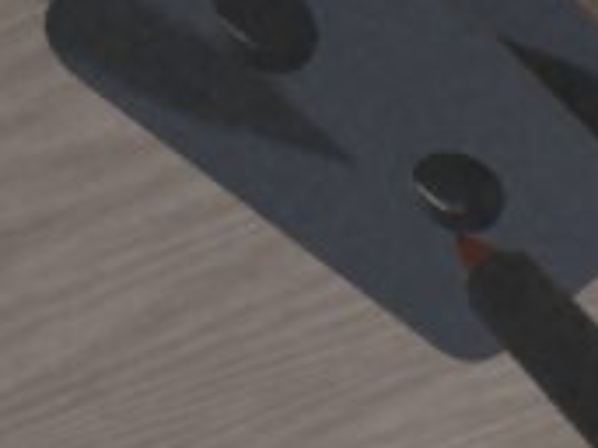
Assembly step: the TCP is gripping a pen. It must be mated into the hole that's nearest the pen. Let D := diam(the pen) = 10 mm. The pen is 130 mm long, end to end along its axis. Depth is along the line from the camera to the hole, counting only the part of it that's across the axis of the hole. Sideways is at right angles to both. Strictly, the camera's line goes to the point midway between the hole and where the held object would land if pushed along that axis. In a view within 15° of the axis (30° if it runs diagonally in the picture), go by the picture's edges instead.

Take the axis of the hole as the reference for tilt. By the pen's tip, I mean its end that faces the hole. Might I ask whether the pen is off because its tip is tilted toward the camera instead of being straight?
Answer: No

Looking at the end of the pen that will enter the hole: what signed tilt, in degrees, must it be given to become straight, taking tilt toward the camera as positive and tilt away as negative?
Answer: 12°

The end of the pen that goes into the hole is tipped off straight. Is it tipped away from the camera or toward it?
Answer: away

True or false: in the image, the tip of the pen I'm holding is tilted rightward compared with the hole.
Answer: False

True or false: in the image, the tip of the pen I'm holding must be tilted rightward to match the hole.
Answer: True

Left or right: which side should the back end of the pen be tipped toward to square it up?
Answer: Left
